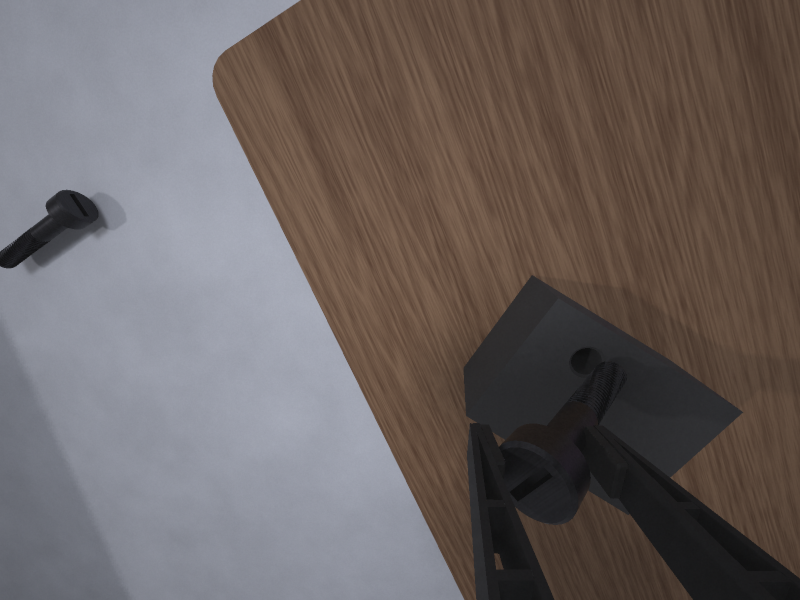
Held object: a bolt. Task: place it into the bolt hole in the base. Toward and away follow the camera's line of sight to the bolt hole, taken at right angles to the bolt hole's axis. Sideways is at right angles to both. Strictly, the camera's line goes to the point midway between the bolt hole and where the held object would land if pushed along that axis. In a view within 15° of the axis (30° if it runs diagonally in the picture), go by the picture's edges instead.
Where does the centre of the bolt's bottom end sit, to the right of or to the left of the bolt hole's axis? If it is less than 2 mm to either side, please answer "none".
right
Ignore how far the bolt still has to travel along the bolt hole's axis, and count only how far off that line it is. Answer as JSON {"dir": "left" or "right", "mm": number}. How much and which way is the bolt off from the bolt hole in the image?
{"dir": "right", "mm": 3.4}
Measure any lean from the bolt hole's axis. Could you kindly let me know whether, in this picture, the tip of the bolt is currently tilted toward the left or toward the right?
The tip is tilted toward the right.
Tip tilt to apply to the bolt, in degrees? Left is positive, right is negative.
+25.2°
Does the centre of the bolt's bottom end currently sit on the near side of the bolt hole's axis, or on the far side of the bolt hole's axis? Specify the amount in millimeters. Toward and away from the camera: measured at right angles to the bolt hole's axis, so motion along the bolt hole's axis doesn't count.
far side, 4.1 mm
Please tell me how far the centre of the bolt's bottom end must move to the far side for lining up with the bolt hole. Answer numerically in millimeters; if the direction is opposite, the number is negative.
-4.1
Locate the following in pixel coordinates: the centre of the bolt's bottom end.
[610, 374]
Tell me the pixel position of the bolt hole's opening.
[587, 362]
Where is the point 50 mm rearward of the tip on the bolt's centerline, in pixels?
[558, 445]
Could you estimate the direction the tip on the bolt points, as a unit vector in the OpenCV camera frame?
[0.69, -0.21, 0.70]
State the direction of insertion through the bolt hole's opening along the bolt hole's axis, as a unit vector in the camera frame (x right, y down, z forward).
[0.15, -0.26, 0.95]
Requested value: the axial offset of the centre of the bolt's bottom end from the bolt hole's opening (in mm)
7.3 mm
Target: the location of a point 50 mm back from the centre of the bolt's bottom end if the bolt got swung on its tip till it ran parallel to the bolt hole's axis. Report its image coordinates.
[711, 482]
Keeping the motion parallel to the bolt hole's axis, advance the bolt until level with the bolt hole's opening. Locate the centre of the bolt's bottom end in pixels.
[602, 364]
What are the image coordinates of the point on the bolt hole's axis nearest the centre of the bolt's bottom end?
[594, 371]
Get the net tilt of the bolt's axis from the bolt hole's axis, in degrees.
34.8°
